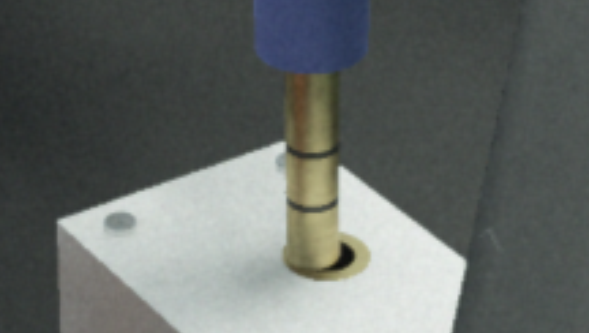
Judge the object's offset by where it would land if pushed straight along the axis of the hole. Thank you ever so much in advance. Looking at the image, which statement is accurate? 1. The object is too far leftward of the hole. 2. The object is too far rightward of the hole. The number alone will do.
1
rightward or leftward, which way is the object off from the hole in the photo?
leftward
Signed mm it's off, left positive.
1.6 mm
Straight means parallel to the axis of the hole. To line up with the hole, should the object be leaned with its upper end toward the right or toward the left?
Its upper end should be leaned toward the right.
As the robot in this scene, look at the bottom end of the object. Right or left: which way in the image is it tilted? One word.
right
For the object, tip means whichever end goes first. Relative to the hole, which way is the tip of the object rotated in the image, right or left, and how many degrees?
Right, 2 degrees
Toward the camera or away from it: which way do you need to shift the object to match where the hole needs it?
Away
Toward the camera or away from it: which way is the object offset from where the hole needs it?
Toward
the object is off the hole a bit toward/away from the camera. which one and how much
toward, 1.4 mm
